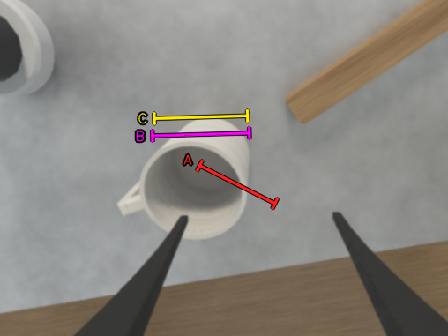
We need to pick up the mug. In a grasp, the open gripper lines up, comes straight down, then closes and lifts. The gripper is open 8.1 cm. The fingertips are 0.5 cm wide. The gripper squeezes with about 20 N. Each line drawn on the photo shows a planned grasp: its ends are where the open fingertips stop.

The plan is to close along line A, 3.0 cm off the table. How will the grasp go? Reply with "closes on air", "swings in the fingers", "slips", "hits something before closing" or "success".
success
